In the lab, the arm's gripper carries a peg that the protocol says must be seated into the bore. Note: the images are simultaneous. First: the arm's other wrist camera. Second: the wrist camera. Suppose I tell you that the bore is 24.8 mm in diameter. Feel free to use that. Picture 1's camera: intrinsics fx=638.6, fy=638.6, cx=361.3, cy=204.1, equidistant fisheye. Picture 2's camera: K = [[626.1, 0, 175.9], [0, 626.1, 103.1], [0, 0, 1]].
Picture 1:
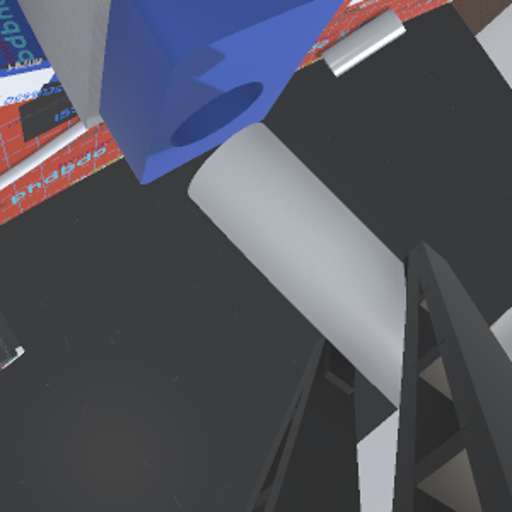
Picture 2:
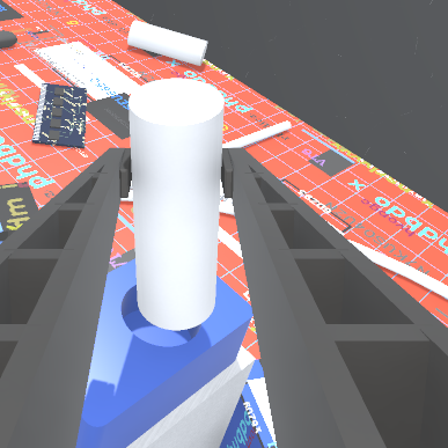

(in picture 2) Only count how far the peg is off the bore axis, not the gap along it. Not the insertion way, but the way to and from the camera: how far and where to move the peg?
3.3 mm farther from the camera
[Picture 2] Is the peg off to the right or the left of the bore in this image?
The right
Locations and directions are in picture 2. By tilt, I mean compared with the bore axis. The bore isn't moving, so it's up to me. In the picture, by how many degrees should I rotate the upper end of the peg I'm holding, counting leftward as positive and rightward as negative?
-11°
